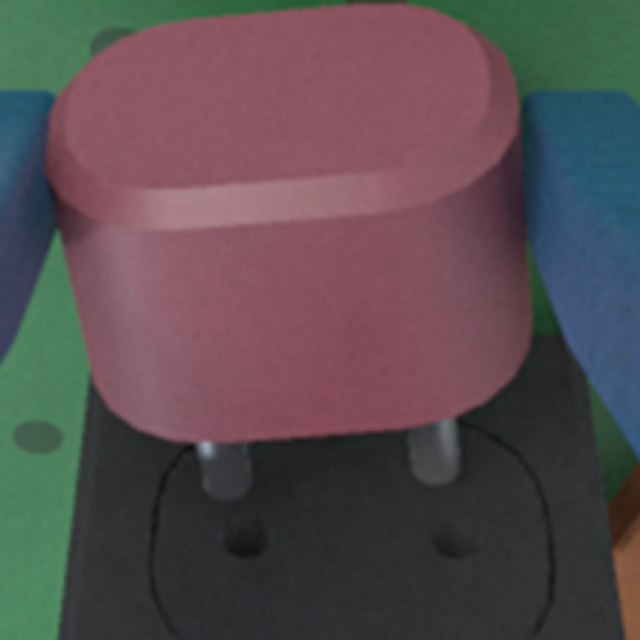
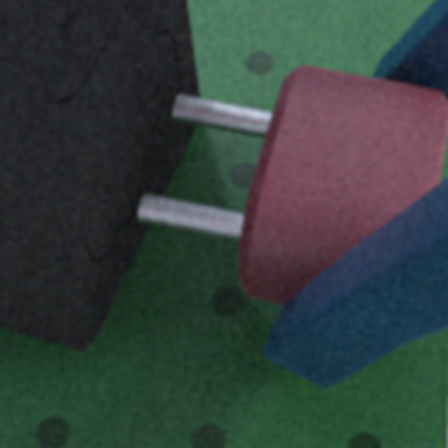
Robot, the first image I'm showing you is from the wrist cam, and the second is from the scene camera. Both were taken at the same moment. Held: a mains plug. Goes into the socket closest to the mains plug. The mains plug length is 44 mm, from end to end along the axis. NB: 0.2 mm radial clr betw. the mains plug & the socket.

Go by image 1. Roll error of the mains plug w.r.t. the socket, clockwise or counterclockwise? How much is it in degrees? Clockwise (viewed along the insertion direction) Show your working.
Across its leading end, its midline runs from (206, 487) to (459, 467)
Matched to the socket, that would run from (206, 486) to (459, 468)
So it's rolled about 1° counterclockwise
Final answer: Counterclockwise, 1°
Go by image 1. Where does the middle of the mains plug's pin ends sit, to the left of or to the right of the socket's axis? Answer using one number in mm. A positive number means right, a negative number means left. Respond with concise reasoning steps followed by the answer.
Leading end at (332, 477), socket at (351, 536)
Gap along the axis ≈ 2.8 mm
Pushed straight in, it lands at (332, 497)
Its miss has a component of 20.3 px left
Scale that way ≈ 10.98 px/mm
Offset = 20.3 / 10.98 = 1.8 mm
Final answer: -1.8
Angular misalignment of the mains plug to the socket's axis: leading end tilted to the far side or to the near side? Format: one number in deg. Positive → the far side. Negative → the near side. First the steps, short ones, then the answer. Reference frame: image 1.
Leading end at (332, 477)
30 mm back along its center line: (296, 228)
If it were straight, that would be at (336, 237)
The difference has a component of 10.5 px to the far side
At about 8.45 px/mm, that's 10.5 / 8.45 = 1.2 mm
Its rear end leans asin(1.2 / 30) = 2° that way, so its leading end points to the near side
Final answer: -2
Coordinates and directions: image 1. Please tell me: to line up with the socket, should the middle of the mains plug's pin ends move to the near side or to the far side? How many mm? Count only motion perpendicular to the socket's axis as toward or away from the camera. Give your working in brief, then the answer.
Image 1: leading end at (332, 477), socket at (351, 536)
Image 2: leading end at (156, 155), socket at (133, 144)
Let g be the gap along the axis, d the offset away from image 1's camera, and s the offset to the right in image 1
s ≈ -1.9 mm
In image 1 it looks 5.1 mm out along the axis: 0.61 g + 0.79 d + 0.01 s = 5.1
In image 2 it looks 4.0 mm out along the axis: 0.95 g + 0.26 d - 0.16 s = 4.0
Solving: g = 2.7 mm, d = 4.4 mm
Final answer: Near side, 4.4 mm
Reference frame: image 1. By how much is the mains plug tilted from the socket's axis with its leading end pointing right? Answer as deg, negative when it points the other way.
6
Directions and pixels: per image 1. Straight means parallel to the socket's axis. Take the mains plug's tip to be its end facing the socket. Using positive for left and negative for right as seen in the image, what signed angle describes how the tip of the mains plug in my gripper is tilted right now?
-6°
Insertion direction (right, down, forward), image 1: [0.00, 0.82, 0.58]
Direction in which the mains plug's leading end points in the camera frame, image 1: [0.11, 0.84, 0.54]
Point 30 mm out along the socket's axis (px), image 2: (315, 195)
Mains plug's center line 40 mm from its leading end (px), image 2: (404, 204)
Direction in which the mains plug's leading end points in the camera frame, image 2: [-0.98, -0.19, 0.04]
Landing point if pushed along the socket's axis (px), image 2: (140, 151)
